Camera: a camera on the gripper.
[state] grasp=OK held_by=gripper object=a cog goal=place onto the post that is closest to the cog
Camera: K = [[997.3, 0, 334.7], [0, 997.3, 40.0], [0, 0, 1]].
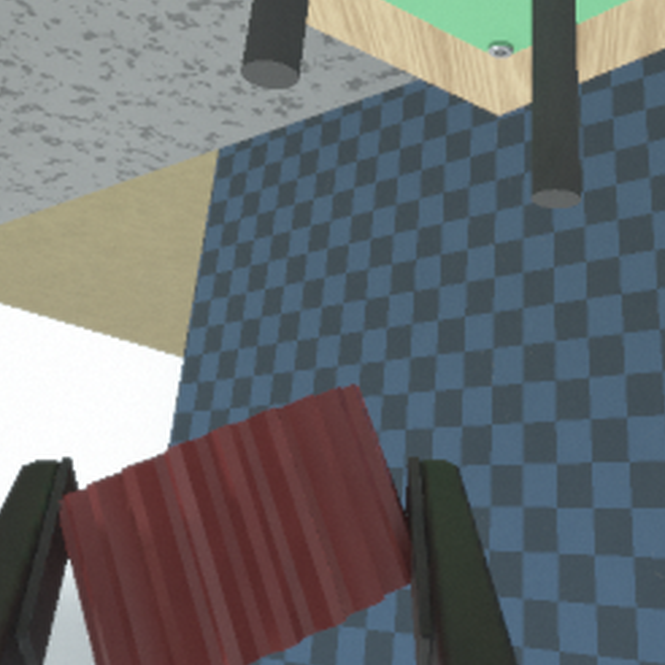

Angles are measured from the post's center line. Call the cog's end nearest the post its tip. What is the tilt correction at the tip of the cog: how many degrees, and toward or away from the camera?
3° away from the camera
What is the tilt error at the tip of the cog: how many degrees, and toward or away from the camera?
3° toward the camera
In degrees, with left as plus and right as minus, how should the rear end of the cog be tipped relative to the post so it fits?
+27°
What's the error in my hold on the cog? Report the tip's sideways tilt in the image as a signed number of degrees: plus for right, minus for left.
-27°
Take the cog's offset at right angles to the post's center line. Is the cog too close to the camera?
Yes.
